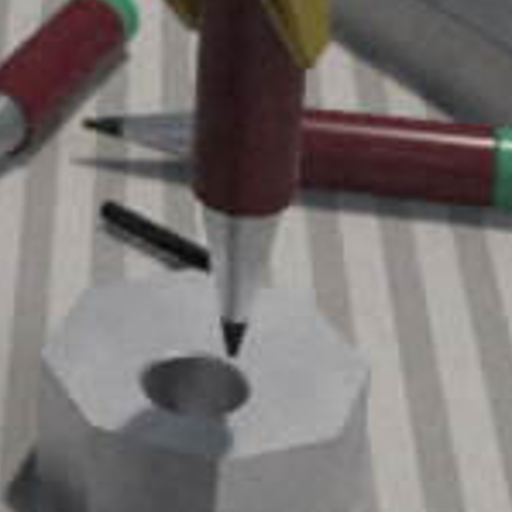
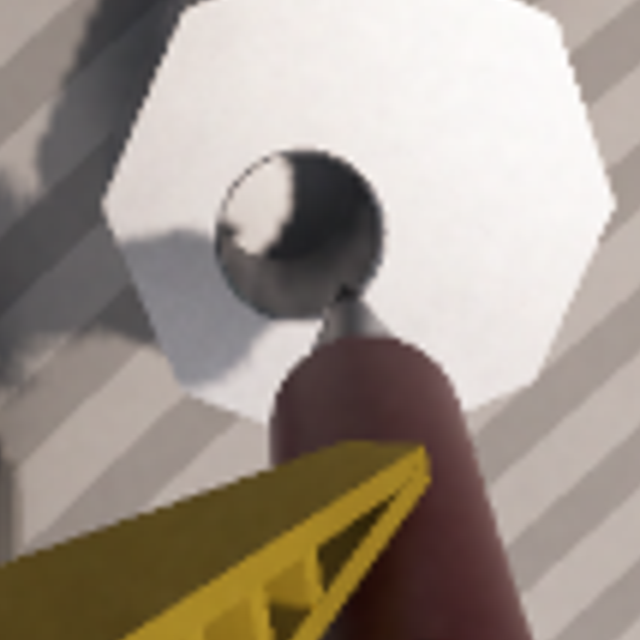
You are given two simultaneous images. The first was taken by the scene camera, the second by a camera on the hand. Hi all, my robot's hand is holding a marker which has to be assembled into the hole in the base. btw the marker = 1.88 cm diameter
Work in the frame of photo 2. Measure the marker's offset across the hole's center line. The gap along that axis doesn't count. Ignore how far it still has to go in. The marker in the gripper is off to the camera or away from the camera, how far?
Away from the camera, 6.2 mm.
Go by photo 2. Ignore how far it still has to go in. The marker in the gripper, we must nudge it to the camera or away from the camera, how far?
To the camera, 6.2 mm.
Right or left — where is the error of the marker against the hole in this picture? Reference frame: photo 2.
Right
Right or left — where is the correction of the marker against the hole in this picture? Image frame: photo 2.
Left
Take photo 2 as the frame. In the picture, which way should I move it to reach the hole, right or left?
left
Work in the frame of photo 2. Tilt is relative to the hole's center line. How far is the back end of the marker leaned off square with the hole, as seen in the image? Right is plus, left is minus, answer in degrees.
-5°
